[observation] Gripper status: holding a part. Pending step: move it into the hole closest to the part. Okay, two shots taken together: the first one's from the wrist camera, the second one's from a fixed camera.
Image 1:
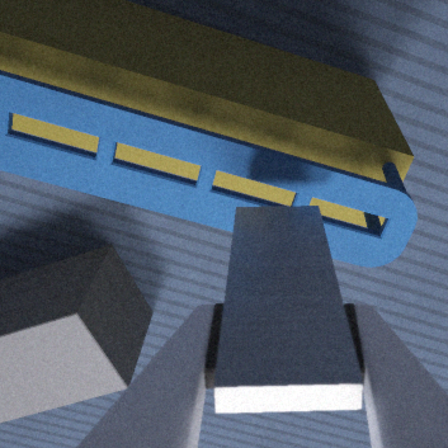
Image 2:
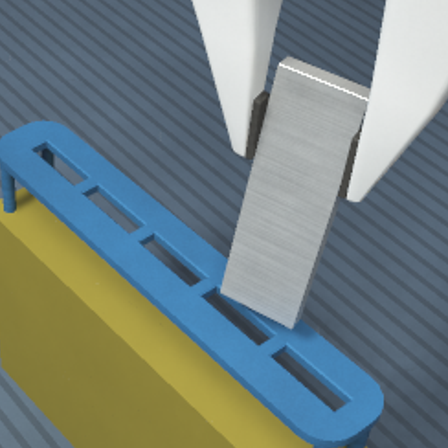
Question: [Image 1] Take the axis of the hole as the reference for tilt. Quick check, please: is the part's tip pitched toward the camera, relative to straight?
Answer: No
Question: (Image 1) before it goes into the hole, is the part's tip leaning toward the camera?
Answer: no
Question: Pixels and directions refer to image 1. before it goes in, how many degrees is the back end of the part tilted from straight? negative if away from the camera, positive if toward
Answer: +6.8°
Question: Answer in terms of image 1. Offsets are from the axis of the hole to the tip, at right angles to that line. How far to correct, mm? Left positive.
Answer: 7.4 mm
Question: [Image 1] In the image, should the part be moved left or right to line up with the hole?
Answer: Left
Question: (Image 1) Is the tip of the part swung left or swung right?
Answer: It's swung left.
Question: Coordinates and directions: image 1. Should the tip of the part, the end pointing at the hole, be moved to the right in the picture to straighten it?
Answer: Yes
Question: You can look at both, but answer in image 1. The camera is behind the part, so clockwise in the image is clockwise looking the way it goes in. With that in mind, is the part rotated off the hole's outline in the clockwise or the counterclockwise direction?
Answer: It's rotated off in the counterclockwise direction.
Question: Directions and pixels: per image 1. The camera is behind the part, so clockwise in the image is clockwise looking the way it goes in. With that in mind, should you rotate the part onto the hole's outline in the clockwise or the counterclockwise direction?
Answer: Rotate it in the clockwise direction.
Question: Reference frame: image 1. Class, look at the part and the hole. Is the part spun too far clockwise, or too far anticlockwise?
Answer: anticlockwise
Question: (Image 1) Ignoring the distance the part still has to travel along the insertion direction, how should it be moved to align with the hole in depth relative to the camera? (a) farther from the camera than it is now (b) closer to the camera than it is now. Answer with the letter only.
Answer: b
